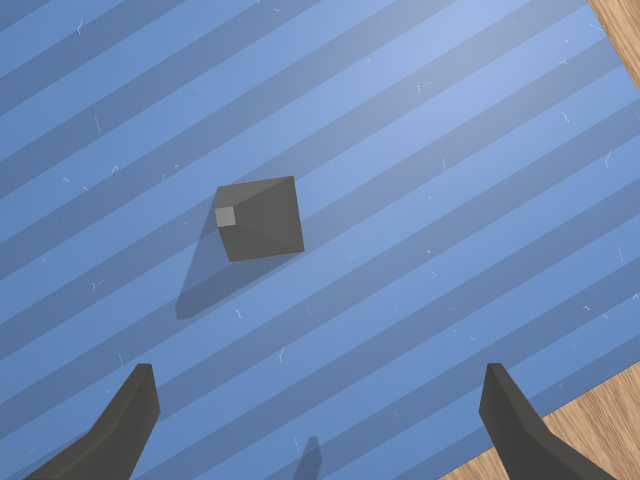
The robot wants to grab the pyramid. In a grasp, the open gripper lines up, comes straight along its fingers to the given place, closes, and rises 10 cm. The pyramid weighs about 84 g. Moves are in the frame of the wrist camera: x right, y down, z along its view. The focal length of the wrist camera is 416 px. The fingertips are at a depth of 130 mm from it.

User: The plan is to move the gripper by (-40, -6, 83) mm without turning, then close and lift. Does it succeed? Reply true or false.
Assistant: false

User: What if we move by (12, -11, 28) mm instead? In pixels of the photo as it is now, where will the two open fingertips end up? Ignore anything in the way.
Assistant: (215, 333) and (484, 333)

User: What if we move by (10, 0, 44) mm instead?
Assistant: (220, 351) and (464, 351)
